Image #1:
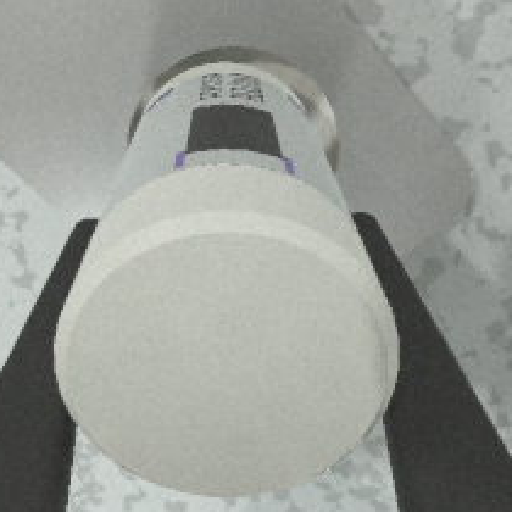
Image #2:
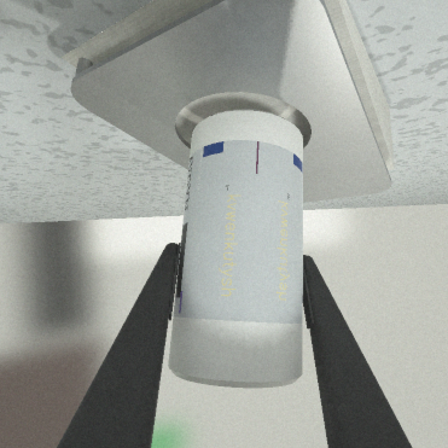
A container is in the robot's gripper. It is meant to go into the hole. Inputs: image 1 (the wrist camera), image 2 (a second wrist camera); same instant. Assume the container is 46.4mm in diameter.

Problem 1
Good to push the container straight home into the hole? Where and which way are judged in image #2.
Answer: Yes. It's lined up and straight, so guide it straight in.
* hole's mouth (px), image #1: (233, 153)
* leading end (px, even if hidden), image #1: (224, 148)
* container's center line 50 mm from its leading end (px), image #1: (225, 233)
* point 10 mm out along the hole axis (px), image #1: (234, 166)
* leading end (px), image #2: (247, 139)
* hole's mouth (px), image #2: (242, 135)
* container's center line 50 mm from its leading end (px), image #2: (241, 256)
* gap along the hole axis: 0 mm
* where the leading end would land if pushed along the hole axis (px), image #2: (247, 138)
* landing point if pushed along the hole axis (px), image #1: (224, 147)
